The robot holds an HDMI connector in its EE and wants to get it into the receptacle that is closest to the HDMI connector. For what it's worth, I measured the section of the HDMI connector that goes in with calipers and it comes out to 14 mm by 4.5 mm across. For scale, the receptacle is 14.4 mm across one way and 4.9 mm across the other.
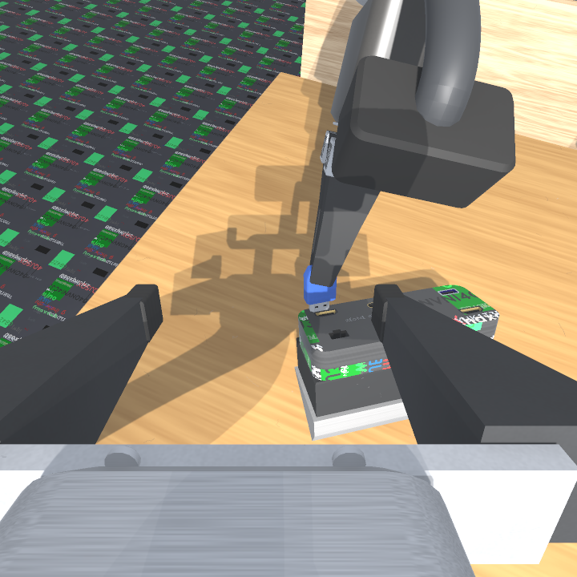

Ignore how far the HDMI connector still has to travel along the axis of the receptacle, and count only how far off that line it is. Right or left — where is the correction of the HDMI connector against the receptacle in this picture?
Right
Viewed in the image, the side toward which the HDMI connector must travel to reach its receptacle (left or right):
Right
